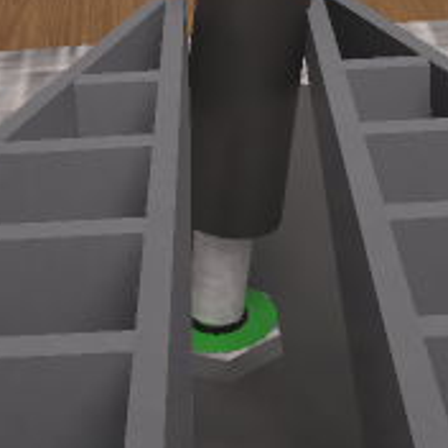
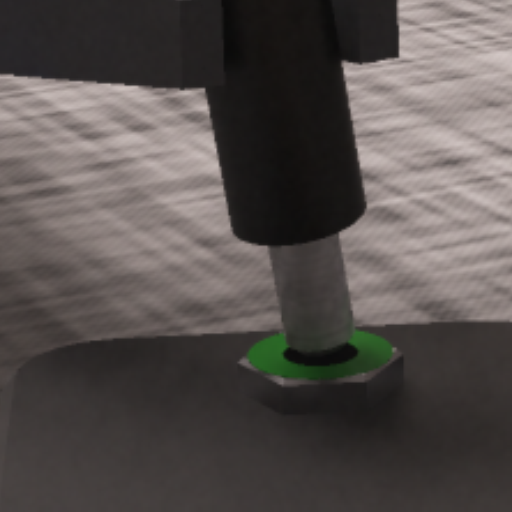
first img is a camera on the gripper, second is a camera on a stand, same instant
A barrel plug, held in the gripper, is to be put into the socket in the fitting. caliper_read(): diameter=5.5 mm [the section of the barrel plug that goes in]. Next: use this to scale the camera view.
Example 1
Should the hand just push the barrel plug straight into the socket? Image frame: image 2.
Not yet. Tilt the barrel plug's tail end 8° right and 6° to the far side, pivoting on its tip. Move the barrel plug 0.7 mm to the near side. Then push it straight in.
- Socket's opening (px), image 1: (218, 317)
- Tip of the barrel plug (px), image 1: (213, 316)
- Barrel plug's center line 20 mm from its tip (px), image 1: (237, 122)
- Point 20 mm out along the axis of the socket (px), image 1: (205, 126)
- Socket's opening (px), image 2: (320, 353)
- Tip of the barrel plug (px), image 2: (322, 344)
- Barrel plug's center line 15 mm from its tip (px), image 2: (290, 168)
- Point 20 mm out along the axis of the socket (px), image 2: (314, 103)
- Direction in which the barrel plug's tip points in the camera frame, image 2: [0.13, 0.93, 0.33]
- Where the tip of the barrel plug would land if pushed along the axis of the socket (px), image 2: (322, 350)
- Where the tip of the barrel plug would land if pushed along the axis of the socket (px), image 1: (213, 320)
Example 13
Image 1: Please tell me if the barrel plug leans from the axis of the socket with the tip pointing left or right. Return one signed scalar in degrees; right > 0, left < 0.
-10
